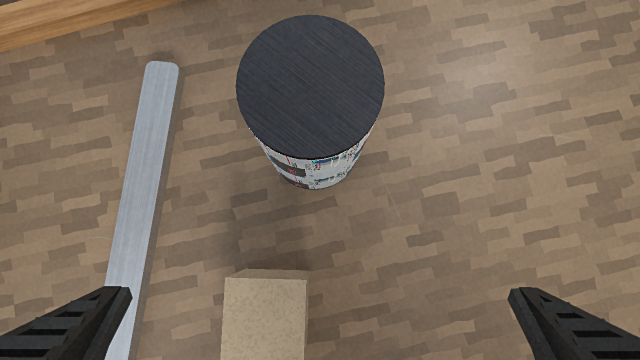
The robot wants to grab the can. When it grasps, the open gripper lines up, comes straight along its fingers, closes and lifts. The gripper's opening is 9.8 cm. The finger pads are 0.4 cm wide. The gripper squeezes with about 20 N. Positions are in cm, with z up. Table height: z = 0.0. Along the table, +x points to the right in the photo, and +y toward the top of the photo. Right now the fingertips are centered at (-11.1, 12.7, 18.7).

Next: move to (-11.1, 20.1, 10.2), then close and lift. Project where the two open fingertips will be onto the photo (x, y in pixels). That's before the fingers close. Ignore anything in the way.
(219, 113) and (421, 114)

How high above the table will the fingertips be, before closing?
10.2 cm

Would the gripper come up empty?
No.

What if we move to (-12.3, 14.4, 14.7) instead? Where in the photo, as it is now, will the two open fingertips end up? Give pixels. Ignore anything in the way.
(152, 230) and (424, 231)

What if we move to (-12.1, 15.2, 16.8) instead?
(133, 202) and (445, 203)

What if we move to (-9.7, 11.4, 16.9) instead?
(204, 328) and (532, 330)

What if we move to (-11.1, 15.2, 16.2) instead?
(170, 205) and (469, 206)

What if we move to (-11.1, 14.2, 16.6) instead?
(165, 235) and (474, 236)

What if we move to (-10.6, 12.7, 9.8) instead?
(227, 267) and (434, 267)

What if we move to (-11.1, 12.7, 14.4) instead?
(185, 276) and (455, 277)
